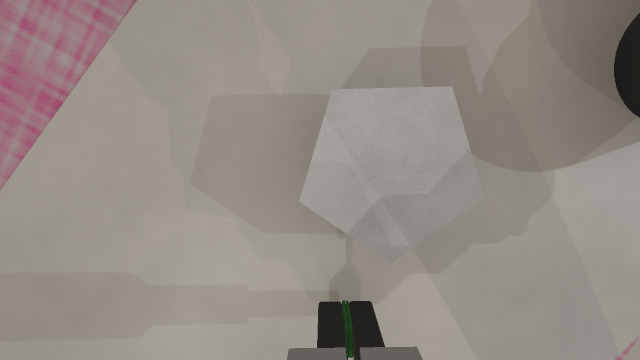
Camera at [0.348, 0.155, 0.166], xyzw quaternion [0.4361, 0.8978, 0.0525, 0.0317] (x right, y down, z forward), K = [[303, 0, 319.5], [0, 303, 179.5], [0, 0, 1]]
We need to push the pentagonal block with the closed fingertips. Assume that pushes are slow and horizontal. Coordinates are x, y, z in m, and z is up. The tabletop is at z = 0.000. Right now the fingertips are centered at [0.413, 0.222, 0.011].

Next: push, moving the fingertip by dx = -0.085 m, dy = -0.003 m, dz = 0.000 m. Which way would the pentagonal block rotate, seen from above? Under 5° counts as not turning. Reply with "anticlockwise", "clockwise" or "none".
anticlockwise

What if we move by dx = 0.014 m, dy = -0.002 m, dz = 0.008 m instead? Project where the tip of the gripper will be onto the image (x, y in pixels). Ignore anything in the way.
[326, 339]
